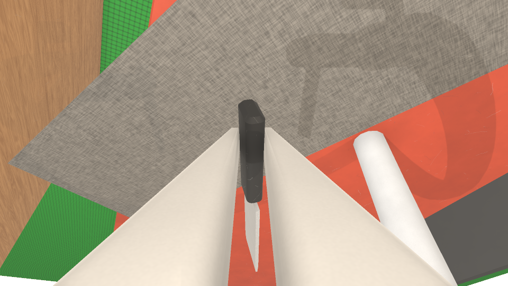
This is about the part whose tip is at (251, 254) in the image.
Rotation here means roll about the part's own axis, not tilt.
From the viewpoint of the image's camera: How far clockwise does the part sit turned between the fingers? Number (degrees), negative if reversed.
-15
